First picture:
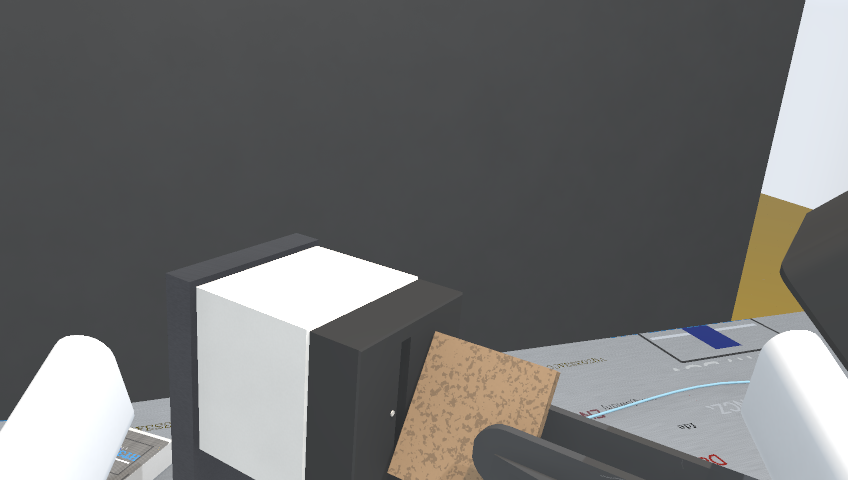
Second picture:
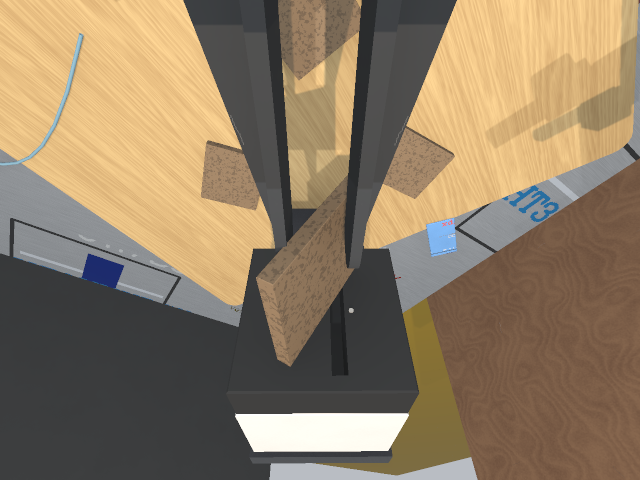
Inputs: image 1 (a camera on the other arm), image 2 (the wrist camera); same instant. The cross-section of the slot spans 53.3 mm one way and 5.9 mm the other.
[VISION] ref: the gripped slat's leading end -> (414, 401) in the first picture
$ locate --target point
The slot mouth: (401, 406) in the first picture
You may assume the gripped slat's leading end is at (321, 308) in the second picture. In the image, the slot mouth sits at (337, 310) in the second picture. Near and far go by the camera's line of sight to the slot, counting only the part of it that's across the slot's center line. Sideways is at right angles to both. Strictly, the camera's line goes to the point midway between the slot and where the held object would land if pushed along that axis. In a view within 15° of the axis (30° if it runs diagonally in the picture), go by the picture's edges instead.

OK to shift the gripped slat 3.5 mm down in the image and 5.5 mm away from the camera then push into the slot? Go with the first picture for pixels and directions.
No. That move goes the wrong way. Roll the gripped slat 30.5° counterclockwise, as seen from its back end. Move the gripped slat 3.5 mm down in the image and 5.5 mm towards the camera. Then push it straight in.
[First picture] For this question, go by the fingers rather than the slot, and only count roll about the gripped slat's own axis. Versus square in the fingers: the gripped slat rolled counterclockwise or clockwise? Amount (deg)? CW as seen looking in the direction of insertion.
30.5° clockwise
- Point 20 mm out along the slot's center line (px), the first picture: (448, 426)
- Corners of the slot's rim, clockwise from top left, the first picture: (401, 342), (411, 336), (400, 465), (391, 473)
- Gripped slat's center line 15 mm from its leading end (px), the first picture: (450, 415)
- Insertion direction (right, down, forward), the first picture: [-0.84, -0.23, 0.49]
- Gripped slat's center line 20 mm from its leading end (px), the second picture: (319, 277)
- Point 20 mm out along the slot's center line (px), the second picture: (339, 280)
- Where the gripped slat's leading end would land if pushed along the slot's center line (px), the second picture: (321, 310)
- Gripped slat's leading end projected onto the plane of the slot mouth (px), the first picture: (411, 399)
